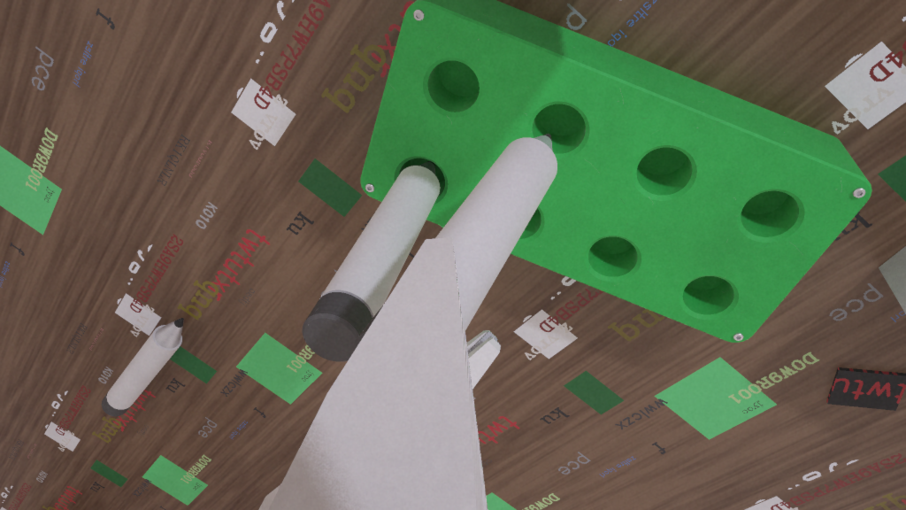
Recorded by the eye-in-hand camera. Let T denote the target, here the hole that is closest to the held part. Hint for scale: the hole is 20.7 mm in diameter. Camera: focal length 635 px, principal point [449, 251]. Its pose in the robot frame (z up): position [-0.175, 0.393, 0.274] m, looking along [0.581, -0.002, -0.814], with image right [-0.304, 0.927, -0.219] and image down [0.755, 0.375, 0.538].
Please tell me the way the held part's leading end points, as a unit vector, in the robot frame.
[-0.07, 0.16, -0.99]

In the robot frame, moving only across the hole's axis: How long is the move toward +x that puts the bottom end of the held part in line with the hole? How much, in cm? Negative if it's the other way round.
0.6

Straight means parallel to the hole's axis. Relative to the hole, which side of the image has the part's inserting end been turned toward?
Right

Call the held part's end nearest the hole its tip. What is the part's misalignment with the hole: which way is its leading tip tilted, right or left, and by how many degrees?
Right, 10 degrees

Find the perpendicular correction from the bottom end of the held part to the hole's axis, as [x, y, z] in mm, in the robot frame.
[5.8, 4.4, 0.0]

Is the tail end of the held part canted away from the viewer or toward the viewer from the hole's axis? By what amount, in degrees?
Away, 2°

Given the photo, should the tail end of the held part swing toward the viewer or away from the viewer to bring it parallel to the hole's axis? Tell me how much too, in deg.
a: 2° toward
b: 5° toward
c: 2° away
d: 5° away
a

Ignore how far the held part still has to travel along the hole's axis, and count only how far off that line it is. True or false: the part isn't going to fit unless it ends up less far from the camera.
False

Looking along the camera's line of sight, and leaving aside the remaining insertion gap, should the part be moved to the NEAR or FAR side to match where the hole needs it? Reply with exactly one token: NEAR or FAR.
FAR

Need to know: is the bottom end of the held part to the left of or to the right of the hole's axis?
Left

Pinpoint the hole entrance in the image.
[558, 131]

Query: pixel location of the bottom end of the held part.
[548, 136]

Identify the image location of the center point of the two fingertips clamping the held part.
[447, 288]

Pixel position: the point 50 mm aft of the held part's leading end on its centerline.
[504, 201]

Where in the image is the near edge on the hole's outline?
[564, 105]

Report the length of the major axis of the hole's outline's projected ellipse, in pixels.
54 px

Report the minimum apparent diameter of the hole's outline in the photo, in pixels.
50 px

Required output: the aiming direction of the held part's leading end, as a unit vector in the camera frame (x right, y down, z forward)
[0.38, -0.52, 0.76]

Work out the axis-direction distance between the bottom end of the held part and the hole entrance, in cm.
2.2 cm

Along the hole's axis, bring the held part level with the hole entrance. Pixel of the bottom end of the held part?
[553, 113]

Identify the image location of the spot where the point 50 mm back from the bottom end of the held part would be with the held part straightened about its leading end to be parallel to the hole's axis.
[532, 203]
